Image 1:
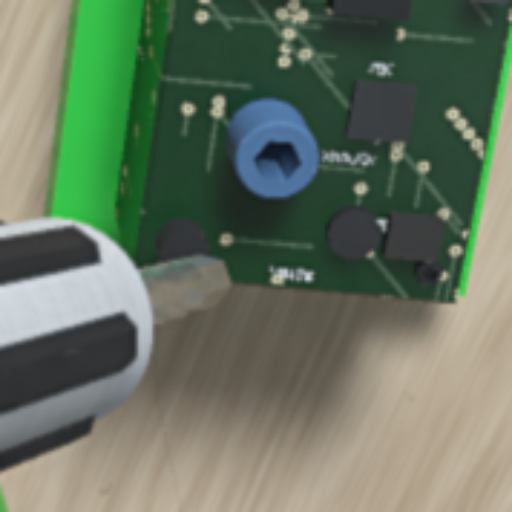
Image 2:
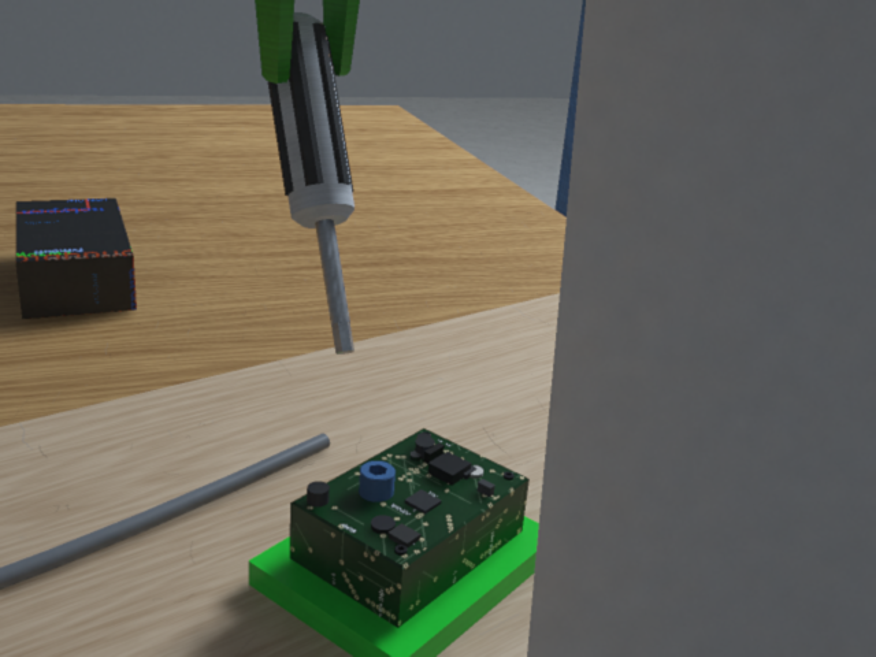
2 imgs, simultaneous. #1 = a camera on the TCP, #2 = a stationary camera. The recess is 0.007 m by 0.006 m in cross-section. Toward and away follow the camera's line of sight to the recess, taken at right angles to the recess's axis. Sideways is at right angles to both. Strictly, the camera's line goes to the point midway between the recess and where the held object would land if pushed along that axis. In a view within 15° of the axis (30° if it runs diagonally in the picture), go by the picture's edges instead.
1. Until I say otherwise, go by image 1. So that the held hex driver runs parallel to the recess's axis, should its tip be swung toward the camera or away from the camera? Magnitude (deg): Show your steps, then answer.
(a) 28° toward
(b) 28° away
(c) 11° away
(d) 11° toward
Tip at (208, 279)
50 mm back along its center line: (46, 324)
If it were straight, that would be at (286, 503)
The difference has a component of 207.1 px toward the camera
At about 8.8 px/mm, that's 207.1 / 8.8 = 23.5 mm
Its tail end leans asin(23.5 / 50) = 28° that way, so its tip points away from the camera
So: a
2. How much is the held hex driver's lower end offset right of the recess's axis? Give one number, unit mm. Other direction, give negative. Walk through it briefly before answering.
Tip at (208, 279), recess at (277, 161)
Gap along the axis ≈ 38.2 mm
Pushed straight in, it lands at (165, 158)
Its miss has a component of 102.0 px left
Scale that way ≈ 7.1 px/mm
Offset = 102.0 / 7.1 = 14.4 mm
So: -14.4
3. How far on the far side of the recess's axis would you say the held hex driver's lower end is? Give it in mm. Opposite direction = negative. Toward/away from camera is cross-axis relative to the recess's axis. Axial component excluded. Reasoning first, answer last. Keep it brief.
Image 1: tip at (208, 279), recess at (277, 161)
Image 2: tip at (345, 353), recess at (377, 469)
Let g be the gap along the axis, d the offset away from image 1's camera, and s the offset to the right in image 1
s ≈ -14.4 mm
In image 1 it looks 9.7 mm out along the axis: 0.43 g + 0.9 d + 0.05 s = 9.7
In image 2 it looks 37.2 mm out along the axis: 0.84 g - 0.54 d - 0.11 s = 37.2
Solving: g = 38.1 mm, d = -6.6 mm
So: -6.6
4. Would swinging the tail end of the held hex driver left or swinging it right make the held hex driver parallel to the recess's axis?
right
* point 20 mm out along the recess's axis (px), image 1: (306, 221)
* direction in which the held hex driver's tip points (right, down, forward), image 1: [0.49, 0.05, 0.87]
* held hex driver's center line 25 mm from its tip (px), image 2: (333, 279)
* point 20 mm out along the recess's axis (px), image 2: (380, 418)
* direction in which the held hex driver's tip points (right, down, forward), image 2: [0.17, 0.98, -0.12]
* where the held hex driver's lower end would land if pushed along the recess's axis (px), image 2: (341, 453)
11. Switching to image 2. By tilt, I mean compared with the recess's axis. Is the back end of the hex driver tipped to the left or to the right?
left
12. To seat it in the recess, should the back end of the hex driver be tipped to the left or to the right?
right
